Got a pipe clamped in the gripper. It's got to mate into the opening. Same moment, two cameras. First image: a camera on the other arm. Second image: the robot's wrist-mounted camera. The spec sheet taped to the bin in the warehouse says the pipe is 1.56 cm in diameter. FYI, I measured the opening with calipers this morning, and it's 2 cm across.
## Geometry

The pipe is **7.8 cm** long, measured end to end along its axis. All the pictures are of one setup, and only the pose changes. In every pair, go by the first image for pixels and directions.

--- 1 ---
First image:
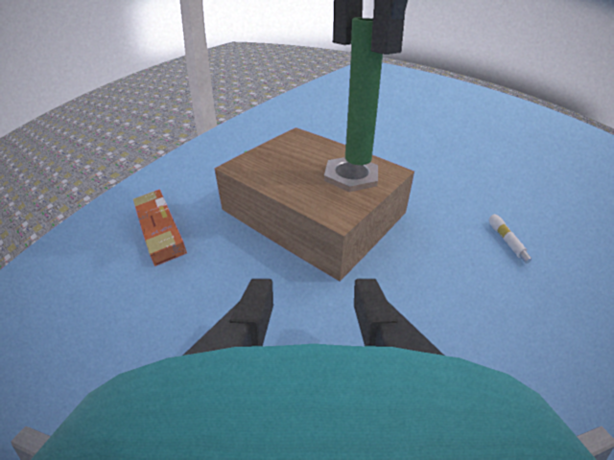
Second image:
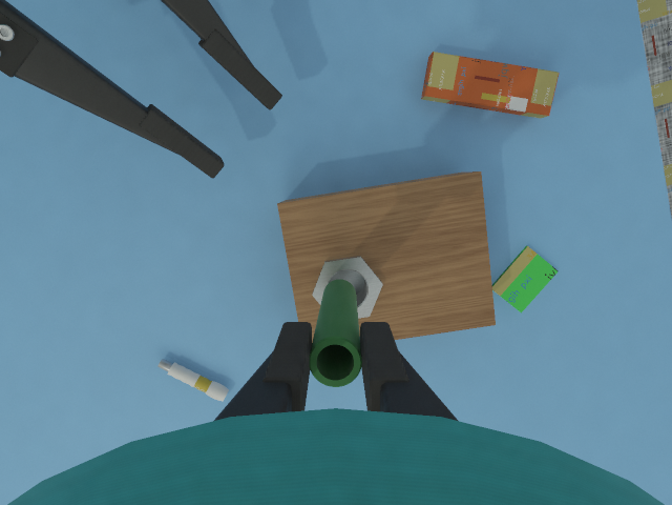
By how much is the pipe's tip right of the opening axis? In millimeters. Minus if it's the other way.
3

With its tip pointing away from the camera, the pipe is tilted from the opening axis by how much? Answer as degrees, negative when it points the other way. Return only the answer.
2
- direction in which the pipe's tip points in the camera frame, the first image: [0.00, 0.74, 0.67]
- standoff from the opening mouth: 10 mm

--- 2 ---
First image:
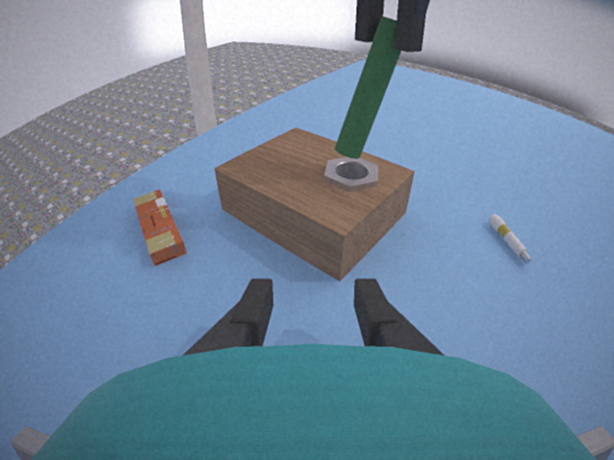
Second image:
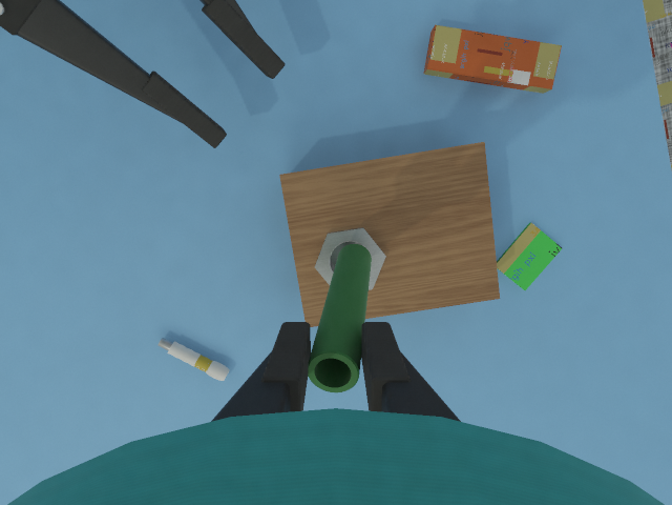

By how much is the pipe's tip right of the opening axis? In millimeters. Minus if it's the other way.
-3

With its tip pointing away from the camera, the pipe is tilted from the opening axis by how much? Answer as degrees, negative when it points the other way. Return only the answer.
-7
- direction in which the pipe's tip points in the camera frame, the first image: [-0.29, 0.79, 0.55]
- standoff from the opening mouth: 13 mm

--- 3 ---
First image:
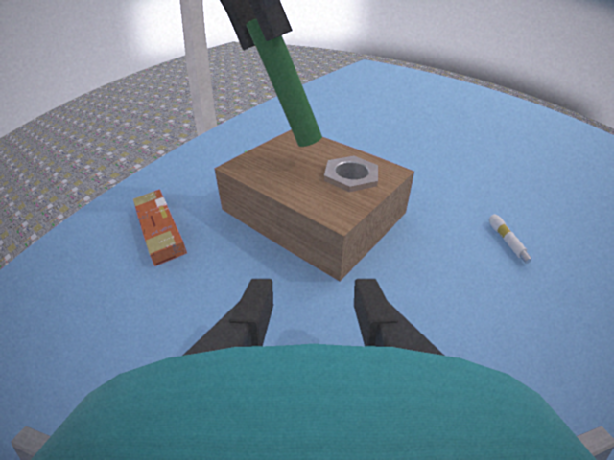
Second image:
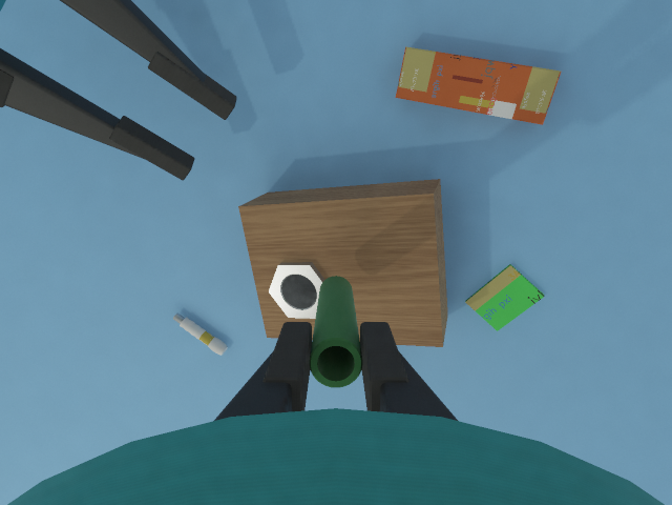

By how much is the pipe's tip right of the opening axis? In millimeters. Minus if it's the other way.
-26

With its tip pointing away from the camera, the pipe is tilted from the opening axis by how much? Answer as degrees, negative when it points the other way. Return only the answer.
-4
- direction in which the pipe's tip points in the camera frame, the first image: [0.35, 0.77, 0.53]
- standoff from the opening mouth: 13 mm

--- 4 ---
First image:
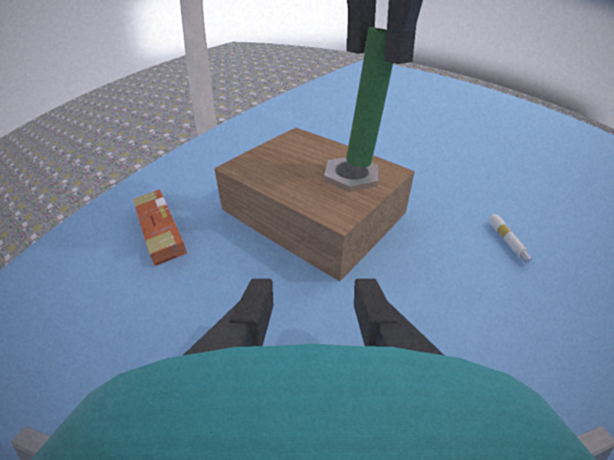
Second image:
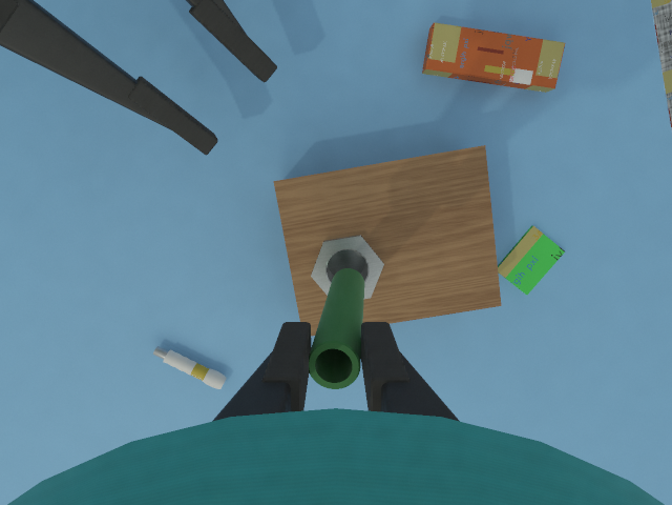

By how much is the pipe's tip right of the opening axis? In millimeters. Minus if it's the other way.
3

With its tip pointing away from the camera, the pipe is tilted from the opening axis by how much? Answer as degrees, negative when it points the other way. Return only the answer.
1
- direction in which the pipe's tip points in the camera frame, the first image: [-0.10, 0.74, 0.66]
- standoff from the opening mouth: 4 mm
